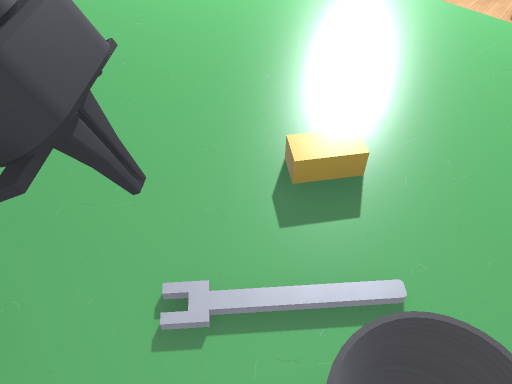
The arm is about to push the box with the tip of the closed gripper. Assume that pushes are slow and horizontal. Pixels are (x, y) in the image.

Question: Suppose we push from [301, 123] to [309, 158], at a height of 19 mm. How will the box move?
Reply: It slides, and turns counterclockwise by about 40° (seen from above).
